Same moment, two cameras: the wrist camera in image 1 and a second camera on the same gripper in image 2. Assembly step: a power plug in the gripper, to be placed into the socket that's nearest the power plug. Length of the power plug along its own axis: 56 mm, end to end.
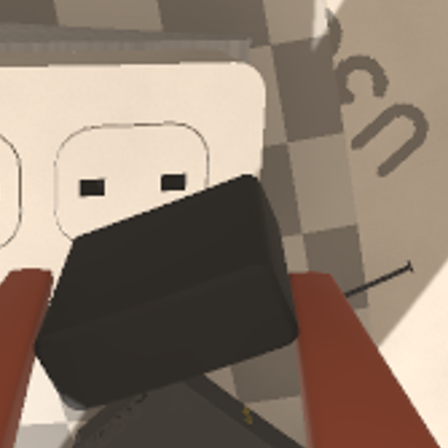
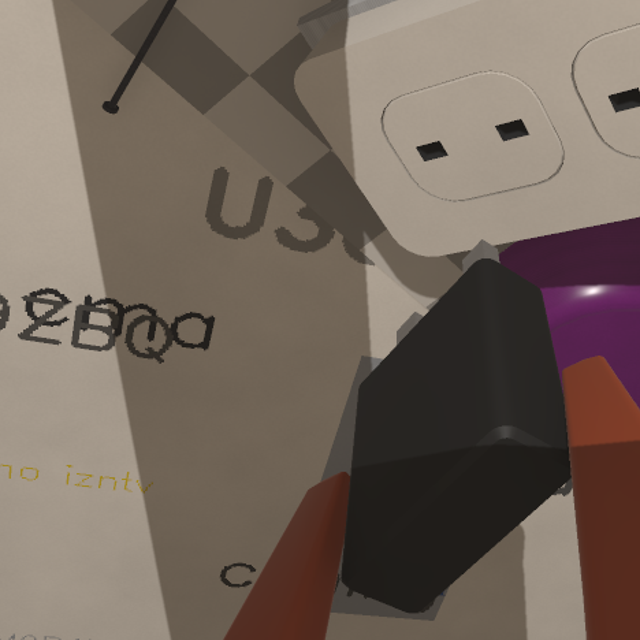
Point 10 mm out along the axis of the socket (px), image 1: (143, 198)
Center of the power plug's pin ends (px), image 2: (446, 289)
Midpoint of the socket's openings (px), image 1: (133, 185)
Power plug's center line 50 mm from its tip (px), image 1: (165, 328)
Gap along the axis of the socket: 39 mm
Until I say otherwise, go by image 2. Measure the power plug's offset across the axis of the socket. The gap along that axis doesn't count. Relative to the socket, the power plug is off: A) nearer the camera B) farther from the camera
B
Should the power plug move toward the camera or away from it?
toward
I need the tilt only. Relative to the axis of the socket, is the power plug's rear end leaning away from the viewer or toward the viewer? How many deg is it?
Toward, 15°
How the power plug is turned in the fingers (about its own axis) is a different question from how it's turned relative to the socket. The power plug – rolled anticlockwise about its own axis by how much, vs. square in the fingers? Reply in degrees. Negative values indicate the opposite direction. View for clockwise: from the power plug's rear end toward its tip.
22
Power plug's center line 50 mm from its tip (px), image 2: (455, 497)
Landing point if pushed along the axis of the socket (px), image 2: (491, 169)
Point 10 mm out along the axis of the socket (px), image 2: (459, 167)
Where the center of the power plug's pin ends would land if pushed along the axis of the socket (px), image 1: (130, 152)
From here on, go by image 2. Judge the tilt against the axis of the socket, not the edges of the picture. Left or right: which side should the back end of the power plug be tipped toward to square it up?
Left
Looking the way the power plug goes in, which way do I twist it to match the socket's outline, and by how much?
Clockwise, 25°
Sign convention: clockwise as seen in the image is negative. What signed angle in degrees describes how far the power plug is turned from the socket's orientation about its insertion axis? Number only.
25
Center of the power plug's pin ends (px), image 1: (178, 207)
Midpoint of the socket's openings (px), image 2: (471, 141)
